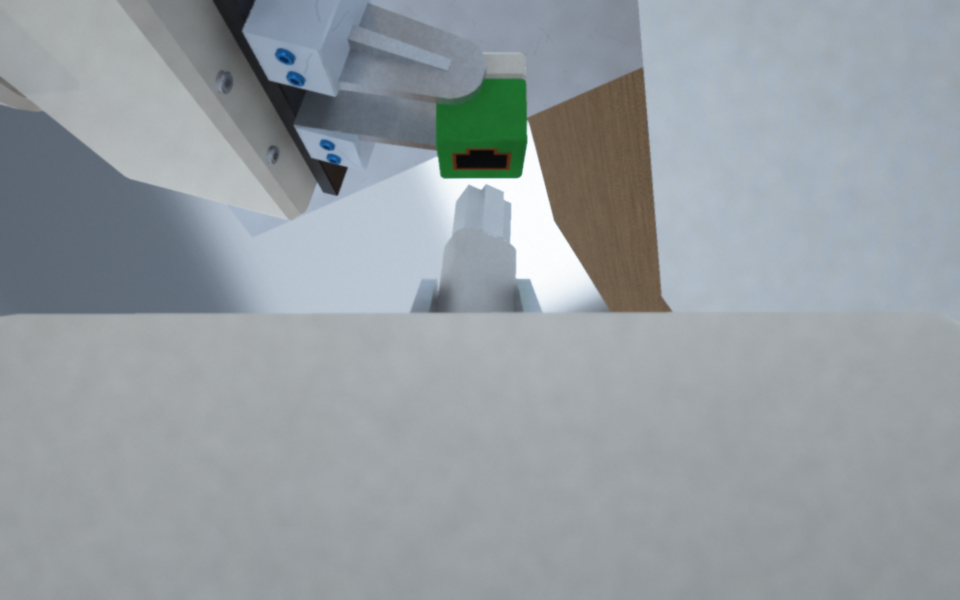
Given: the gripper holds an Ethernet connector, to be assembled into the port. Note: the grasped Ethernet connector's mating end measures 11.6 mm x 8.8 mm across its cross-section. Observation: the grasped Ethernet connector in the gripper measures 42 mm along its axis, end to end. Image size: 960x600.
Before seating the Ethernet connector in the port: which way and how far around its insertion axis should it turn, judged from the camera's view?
counterclockwise 28°
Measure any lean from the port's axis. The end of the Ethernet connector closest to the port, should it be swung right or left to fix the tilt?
It should be swung left.
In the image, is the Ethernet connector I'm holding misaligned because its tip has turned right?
Yes
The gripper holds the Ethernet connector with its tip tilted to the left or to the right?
The tip is tilted to the right.
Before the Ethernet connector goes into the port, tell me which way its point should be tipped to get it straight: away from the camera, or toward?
Toward
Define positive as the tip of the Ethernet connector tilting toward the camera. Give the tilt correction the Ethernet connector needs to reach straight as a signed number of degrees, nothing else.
23
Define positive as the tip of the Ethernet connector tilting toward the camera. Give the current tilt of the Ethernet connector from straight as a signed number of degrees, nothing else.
-23
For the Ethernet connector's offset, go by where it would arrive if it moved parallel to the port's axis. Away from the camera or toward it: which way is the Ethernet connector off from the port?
toward
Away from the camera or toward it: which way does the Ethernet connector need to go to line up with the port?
away
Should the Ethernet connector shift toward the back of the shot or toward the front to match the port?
Toward the back
